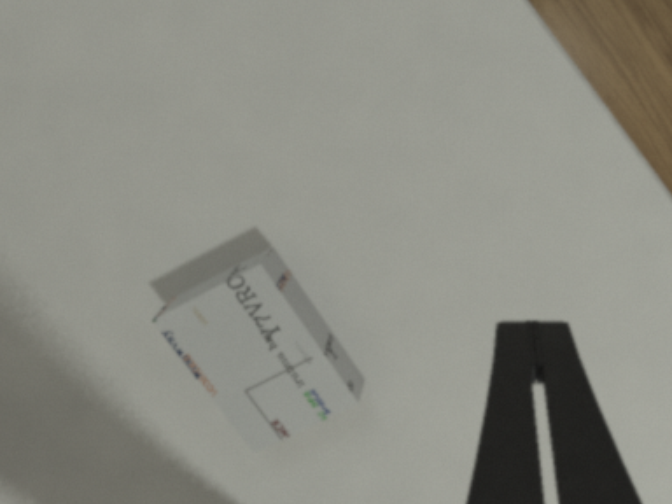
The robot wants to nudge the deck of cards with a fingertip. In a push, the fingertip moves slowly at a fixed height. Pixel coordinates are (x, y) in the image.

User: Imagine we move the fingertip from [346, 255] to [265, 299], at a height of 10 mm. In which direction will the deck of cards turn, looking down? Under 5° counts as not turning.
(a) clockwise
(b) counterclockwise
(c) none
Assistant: b
